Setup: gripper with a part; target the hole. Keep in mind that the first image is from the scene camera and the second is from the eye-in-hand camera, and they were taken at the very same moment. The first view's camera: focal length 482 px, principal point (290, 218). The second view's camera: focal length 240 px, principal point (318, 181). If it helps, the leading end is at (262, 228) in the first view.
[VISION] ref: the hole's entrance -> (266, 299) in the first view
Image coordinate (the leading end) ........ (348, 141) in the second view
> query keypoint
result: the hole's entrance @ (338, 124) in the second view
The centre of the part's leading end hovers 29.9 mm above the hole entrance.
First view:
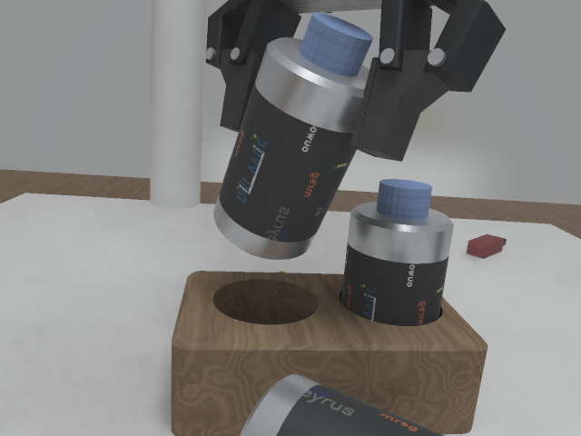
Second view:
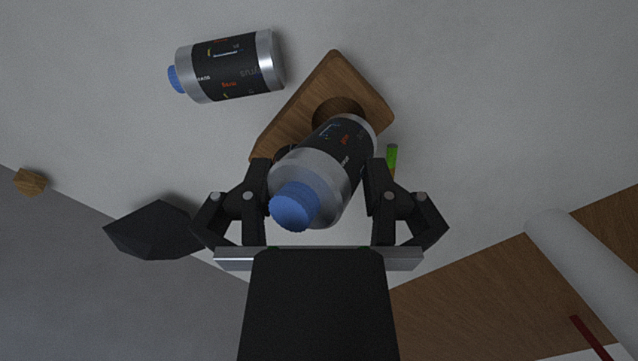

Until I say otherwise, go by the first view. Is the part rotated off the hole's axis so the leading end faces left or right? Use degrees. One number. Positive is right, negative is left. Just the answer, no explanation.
-15

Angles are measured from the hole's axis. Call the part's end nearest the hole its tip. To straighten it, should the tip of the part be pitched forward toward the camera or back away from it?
The tip should be pitched forward toward the camera.

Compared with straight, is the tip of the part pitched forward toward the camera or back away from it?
The tip is pitched back away from the camera.

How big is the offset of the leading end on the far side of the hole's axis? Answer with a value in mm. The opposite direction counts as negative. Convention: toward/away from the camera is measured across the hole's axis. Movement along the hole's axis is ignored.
3.0

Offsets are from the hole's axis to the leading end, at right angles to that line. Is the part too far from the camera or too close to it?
Too far from the camera, by 3.0 mm.
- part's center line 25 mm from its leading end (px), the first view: (282, 177)
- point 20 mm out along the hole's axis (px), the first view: (268, 254)
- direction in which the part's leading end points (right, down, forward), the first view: [-0.34, 0.78, 0.53]
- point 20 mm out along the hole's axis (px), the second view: (340, 135)
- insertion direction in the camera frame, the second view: [0.00, -0.60, 0.80]
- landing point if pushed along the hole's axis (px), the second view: (344, 123)
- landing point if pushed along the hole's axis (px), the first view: (258, 296)
